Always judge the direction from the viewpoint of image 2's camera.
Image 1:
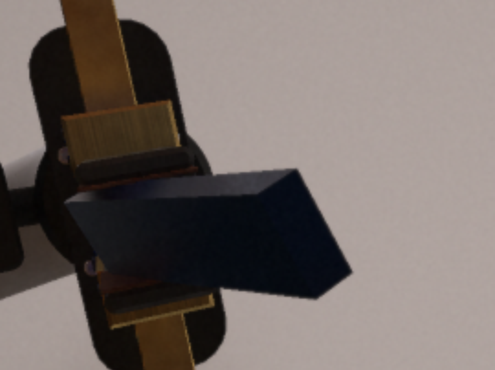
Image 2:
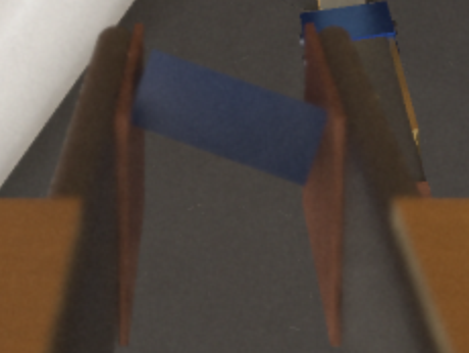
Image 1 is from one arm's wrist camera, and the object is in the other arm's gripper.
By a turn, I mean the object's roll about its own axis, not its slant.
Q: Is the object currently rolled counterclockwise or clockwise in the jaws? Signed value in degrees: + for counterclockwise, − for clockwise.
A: -19.3
